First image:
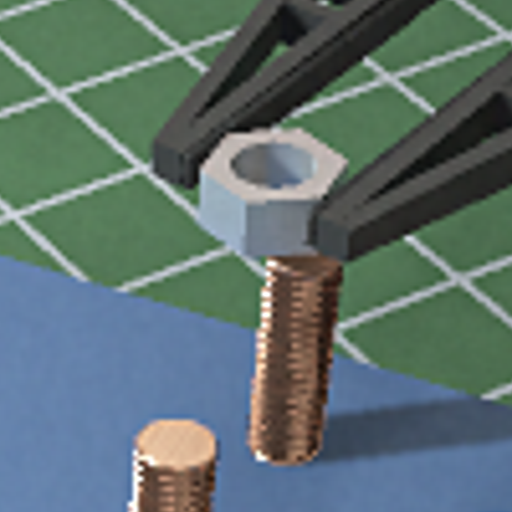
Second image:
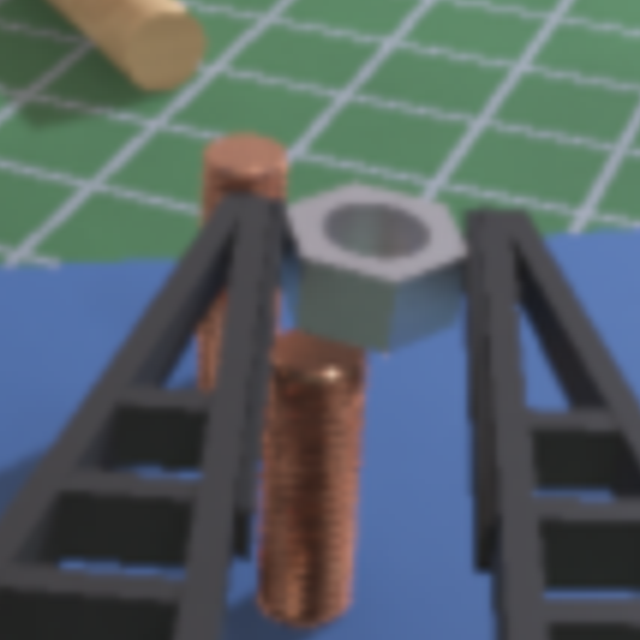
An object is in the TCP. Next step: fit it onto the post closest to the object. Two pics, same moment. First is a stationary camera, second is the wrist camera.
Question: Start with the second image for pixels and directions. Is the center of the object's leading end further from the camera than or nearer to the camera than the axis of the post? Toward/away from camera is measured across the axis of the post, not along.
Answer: Further
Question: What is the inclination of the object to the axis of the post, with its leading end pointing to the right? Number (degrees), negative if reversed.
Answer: -3
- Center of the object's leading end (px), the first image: (270, 222)
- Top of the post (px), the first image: (306, 251)
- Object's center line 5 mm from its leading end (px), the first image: (273, 180)
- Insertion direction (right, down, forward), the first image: [0.02, 0.72, 0.69]
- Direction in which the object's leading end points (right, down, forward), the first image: [0.05, 0.76, 0.65]
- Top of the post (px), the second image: (318, 349)
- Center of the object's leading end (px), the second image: (365, 304)
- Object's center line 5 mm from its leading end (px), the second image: (373, 250)
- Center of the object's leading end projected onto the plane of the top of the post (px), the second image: (363, 338)
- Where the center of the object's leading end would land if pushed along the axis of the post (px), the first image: (267, 247)
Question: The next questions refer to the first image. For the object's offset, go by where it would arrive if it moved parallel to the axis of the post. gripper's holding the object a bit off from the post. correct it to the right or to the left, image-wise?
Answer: to the right
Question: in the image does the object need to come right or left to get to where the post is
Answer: right
